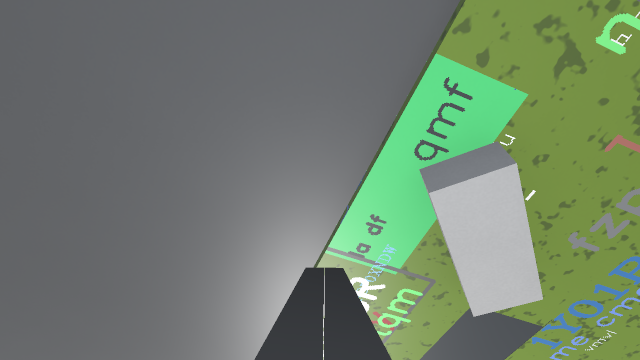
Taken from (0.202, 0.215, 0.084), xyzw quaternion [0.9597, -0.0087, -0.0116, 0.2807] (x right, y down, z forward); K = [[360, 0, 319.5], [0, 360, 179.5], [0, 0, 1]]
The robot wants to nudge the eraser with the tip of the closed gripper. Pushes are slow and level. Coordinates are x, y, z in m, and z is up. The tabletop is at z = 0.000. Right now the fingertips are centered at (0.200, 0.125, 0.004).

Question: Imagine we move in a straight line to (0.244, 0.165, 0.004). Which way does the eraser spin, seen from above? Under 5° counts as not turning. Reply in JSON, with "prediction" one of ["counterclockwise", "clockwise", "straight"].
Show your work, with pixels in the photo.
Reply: The push goes from (324, 280) to (493, 173).
In the photo, it goes mostly right.
The center of mass is at (484, 237).
The push's line passes above the center of mass.
Pushing right, above the center of mass, turns it clockwise.
Answer: {"prediction": "clockwise"}

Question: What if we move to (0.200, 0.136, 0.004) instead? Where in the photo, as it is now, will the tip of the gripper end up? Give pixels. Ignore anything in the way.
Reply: (323, 256)
